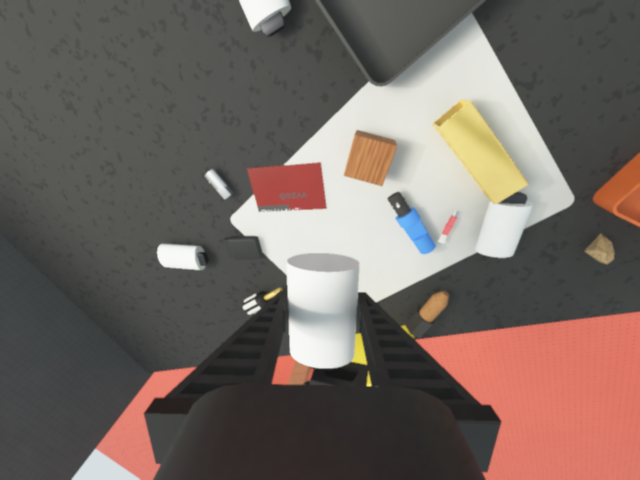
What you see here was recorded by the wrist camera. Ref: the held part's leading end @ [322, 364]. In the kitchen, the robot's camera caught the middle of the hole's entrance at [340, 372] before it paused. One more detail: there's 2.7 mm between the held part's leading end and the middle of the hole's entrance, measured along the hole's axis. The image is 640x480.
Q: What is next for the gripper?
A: Roll the held part 7.4° clockwise, as seen from its rear end. Move the held part 0.0107 m right and 0.0025 m closer to the camera. Then slide it straight in.
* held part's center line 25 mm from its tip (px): [322, 328]
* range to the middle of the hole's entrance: 17.1 cm
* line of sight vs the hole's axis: 44.3°
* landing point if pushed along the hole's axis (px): [321, 367]
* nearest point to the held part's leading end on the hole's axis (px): [340, 368]
